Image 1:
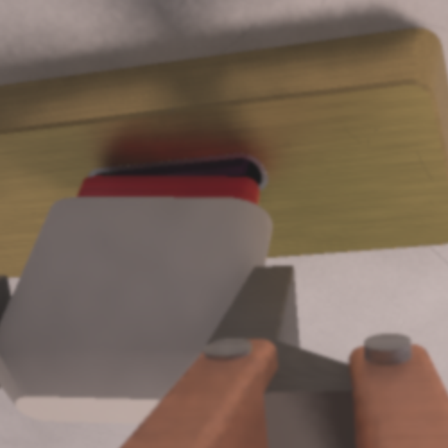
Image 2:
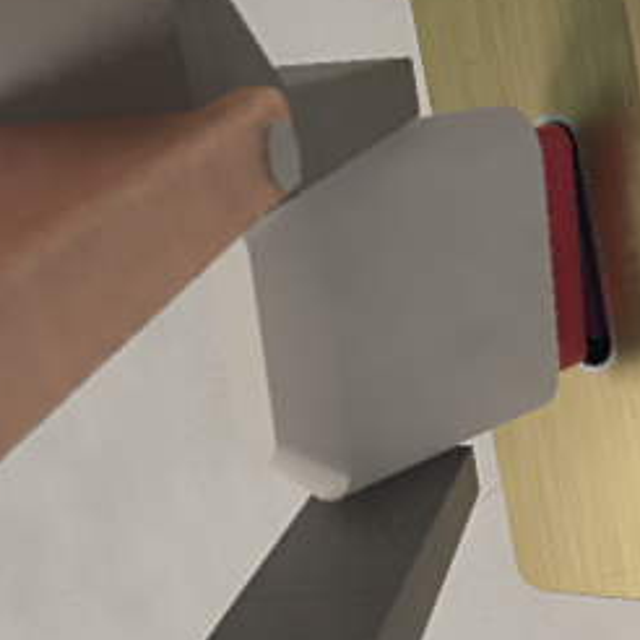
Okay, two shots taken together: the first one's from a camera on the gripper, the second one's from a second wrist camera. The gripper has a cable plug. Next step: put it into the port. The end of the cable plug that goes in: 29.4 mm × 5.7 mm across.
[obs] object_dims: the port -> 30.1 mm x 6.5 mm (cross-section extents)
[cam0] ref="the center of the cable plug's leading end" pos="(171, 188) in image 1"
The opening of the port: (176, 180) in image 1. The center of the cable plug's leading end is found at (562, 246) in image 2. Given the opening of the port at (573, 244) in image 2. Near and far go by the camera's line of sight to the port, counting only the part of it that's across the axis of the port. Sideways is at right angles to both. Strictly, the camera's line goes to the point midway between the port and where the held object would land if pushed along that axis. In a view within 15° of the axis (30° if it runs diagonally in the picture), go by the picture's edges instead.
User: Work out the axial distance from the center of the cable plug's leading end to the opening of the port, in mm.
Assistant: 2

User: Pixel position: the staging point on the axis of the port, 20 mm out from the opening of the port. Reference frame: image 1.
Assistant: (137, 266)

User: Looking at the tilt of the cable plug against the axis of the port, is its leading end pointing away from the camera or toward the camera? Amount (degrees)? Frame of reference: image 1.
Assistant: 2 degrees toward

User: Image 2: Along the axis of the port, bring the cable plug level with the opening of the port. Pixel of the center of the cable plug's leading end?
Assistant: (573, 243)

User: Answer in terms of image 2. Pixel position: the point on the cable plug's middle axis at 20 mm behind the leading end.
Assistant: (429, 286)

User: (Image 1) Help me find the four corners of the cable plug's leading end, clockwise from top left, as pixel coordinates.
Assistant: (78, 174), (256, 176), (262, 201), (90, 199)

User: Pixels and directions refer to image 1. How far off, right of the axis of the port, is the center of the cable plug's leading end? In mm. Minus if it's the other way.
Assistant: 0

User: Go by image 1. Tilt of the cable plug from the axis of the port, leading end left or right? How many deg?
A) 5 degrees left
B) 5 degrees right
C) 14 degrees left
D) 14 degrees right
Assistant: A

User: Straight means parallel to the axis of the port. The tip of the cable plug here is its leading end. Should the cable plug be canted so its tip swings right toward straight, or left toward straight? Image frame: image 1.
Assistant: Right

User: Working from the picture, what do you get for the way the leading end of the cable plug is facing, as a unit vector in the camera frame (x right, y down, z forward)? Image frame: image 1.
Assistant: [0.05, -0.78, 0.62]

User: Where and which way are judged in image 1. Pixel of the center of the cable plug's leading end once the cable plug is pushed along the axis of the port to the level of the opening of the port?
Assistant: (175, 179)

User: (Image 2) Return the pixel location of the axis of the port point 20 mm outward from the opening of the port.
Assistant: (453, 276)

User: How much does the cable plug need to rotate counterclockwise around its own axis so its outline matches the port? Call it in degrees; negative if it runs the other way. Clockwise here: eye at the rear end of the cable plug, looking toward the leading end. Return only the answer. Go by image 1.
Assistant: +10

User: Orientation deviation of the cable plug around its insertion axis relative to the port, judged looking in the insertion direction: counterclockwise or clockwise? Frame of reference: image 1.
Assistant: clockwise

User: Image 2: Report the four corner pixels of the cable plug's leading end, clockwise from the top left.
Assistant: (535, 123), (571, 125), (589, 367), (554, 359)
